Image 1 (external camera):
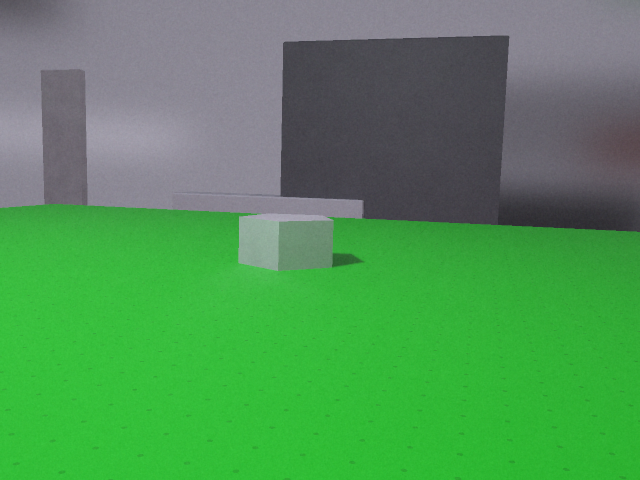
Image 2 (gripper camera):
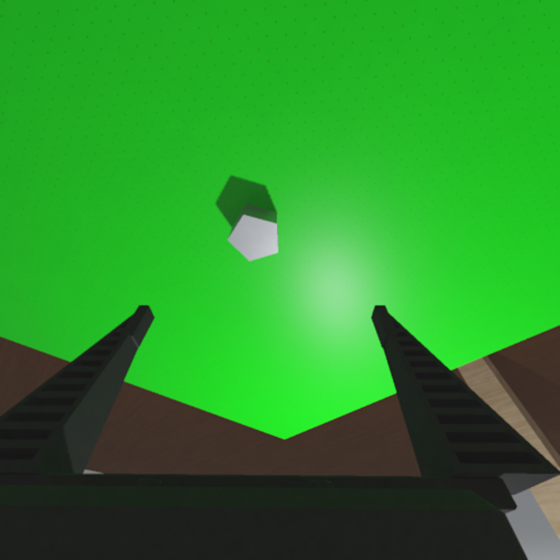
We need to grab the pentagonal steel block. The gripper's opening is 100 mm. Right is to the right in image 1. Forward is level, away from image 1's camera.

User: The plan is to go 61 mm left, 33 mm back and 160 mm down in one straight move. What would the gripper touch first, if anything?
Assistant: Nothing
